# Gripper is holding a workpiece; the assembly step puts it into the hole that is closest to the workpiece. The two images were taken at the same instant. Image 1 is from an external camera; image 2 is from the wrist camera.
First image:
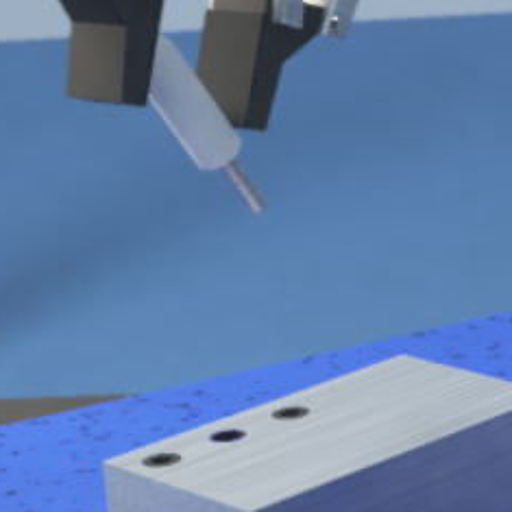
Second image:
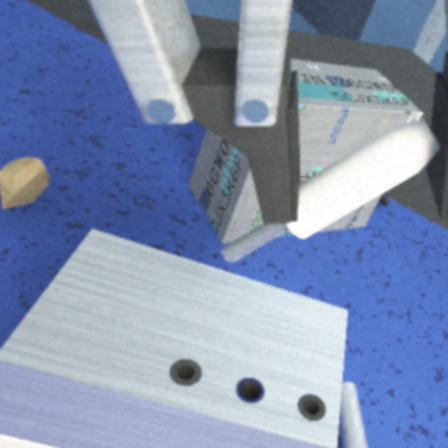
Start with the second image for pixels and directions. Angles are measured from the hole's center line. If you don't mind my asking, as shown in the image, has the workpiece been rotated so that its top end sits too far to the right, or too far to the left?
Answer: Its top end sits 34° too far to the right.
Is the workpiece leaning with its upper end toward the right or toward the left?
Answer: Its upper end is leaning toward the right.
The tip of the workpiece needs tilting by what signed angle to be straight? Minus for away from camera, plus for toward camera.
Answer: -5°
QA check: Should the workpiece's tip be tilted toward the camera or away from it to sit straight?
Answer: The tip should be tilted 5° away from the camera.
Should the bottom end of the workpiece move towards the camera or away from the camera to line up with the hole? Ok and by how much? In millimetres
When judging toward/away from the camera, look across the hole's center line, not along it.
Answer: away, 5.3 mm
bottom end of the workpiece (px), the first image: [259, 207]
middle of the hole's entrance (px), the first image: [290, 413]
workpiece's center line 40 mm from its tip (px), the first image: [168, 80]
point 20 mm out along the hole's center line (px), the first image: [281, 325]
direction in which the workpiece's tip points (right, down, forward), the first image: [0.43, 0.71, 0.56]
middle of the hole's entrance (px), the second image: [185, 372]
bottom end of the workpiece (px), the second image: [226, 255]
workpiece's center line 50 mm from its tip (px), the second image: [420, 140]
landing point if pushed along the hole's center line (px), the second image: [175, 387]
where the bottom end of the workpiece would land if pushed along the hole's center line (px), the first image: [279, 407]
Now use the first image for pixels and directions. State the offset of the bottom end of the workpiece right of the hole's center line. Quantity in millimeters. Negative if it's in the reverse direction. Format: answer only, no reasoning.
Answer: -2.2
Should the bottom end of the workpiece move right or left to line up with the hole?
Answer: right
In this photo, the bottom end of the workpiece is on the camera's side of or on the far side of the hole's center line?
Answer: far side
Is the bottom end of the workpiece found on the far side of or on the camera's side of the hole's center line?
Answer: far side
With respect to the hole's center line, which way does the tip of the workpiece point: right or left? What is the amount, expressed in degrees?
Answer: right, 24 degrees
